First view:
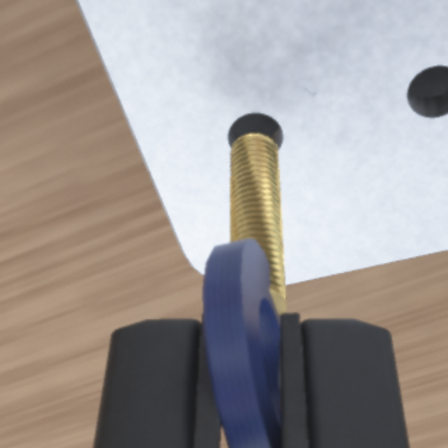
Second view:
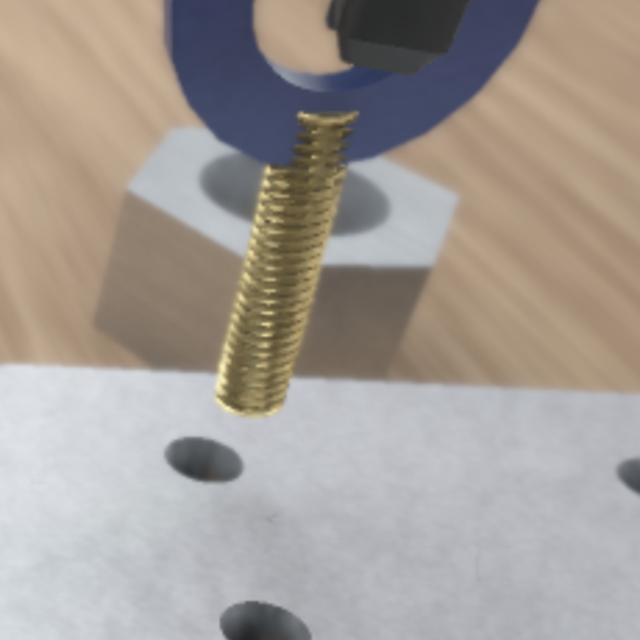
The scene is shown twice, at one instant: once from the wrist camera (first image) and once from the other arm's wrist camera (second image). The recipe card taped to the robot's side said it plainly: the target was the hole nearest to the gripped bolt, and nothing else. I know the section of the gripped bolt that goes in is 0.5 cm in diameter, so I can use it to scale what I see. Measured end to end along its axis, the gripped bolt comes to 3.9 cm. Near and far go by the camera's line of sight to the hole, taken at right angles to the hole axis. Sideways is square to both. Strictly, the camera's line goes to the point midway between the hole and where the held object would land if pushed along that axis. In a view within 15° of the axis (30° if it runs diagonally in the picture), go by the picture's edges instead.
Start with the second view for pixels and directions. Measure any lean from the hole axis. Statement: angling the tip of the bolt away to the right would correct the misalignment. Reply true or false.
false
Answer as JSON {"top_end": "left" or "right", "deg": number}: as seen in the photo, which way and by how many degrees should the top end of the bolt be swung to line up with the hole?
{"top_end": "right", "deg": 5}
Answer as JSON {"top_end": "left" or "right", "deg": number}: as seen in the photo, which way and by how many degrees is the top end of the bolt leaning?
{"top_end": "left", "deg": 5}
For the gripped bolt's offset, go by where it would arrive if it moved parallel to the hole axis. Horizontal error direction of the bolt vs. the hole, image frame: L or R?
R
